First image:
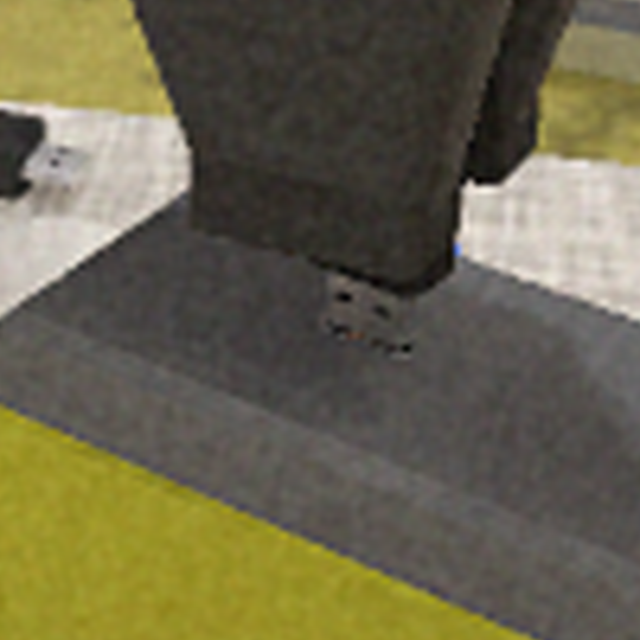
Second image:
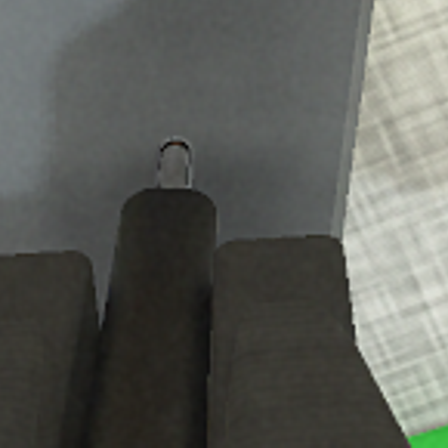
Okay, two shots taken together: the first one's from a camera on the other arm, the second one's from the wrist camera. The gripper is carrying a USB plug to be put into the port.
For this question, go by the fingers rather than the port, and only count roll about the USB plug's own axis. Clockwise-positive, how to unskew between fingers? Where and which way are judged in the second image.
-7°

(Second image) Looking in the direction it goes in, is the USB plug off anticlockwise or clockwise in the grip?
clockwise
